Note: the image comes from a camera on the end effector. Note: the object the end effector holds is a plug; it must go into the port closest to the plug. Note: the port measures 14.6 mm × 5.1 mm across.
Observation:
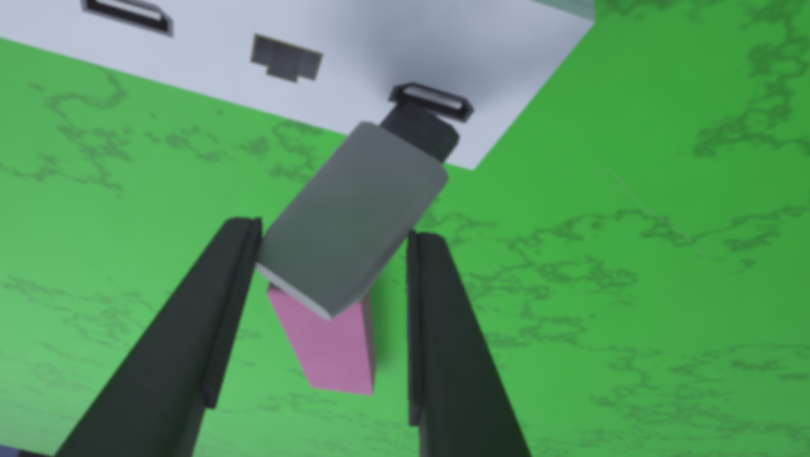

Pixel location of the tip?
(429, 119)

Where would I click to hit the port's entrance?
(433, 101)

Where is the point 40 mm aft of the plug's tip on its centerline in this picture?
(302, 278)

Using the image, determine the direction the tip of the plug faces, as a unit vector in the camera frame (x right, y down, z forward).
[0.58, -0.73, 0.37]

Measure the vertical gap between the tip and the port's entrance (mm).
3.3 mm

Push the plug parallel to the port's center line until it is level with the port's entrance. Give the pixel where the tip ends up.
(430, 105)

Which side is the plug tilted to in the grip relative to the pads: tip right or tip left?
Right

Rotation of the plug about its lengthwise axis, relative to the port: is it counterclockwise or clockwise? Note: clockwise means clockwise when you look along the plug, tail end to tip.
Counterclockwise

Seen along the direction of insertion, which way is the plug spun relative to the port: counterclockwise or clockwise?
It's spun counterclockwise.

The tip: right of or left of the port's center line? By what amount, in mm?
Left, 0.3 mm

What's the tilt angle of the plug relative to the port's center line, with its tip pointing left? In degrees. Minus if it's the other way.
-27

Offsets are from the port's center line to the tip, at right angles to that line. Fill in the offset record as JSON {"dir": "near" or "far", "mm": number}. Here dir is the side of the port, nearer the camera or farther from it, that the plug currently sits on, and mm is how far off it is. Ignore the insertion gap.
{"dir": "far", "mm": 1.3}

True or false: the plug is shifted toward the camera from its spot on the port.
False

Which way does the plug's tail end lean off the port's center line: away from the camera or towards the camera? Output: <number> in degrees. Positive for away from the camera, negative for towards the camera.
1

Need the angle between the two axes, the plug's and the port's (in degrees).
27°
